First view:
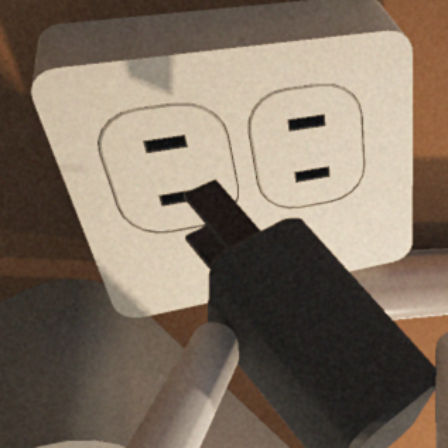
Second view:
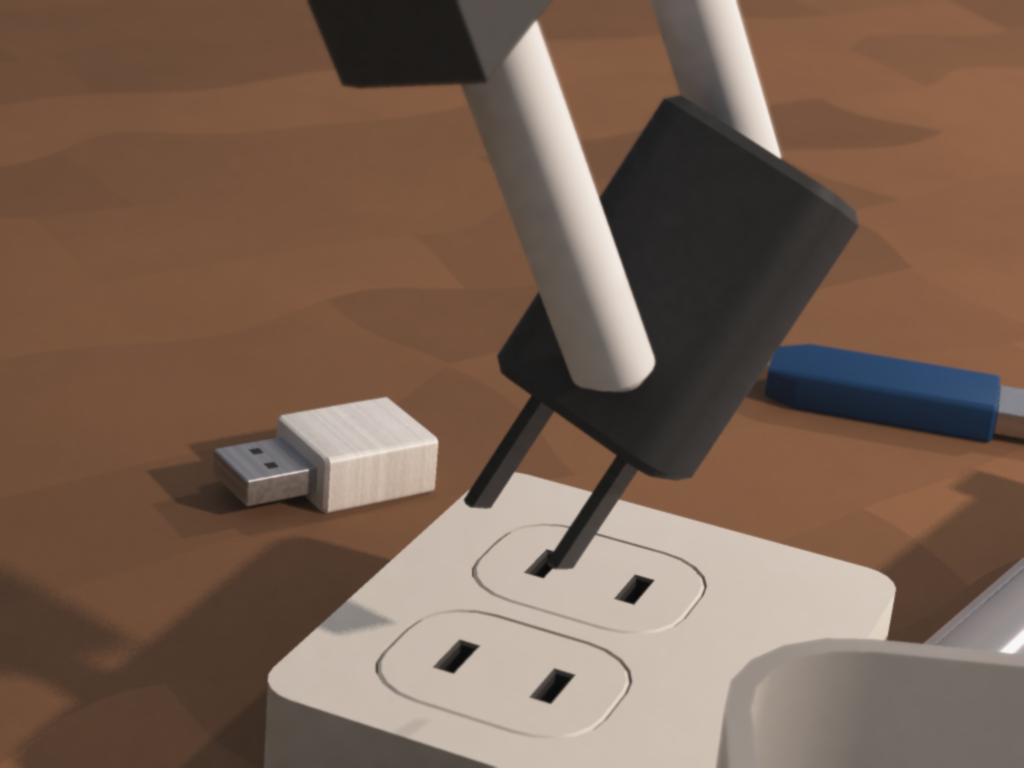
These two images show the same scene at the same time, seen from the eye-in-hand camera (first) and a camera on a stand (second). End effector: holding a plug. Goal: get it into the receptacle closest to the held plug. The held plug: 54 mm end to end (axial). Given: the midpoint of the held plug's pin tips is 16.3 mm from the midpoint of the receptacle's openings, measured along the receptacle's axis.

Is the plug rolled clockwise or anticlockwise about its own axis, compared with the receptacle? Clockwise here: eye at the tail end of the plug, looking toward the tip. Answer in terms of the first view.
Clockwise

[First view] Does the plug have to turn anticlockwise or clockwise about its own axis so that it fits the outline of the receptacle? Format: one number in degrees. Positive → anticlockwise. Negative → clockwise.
4

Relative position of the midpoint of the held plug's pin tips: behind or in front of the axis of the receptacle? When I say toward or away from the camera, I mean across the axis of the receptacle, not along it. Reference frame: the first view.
In front
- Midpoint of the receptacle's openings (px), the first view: [172, 171]
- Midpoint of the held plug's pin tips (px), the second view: [516, 536]
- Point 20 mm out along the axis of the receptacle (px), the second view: [518, 524]

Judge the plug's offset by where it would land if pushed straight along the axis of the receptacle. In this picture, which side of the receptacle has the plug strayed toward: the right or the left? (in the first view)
It has strayed toward the right.

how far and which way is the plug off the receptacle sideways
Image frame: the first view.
3.5 mm right
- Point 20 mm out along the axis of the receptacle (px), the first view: [181, 231]
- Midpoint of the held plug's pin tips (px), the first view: [199, 209]
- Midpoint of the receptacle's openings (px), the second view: [504, 671]
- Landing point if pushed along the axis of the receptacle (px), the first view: [190, 162]
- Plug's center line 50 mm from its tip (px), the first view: [375, 416]

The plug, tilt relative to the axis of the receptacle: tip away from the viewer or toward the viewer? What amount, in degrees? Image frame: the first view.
Toward, 20°

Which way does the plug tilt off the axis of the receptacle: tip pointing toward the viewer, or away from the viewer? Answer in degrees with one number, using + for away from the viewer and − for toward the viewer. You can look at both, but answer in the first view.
-20
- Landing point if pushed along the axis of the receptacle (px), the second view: [505, 654]

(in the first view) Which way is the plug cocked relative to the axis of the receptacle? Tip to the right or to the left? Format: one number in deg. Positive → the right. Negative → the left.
-25

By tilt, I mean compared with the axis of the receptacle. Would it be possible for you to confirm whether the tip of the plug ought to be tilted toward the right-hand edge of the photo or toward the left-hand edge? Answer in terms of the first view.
It ought to be tilted toward the right-hand edge.

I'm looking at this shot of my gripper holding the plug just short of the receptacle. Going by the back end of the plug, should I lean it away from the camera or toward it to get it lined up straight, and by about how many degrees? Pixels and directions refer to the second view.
Toward the camera, 17°

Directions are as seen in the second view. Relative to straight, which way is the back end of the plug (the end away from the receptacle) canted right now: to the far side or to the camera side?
Far side
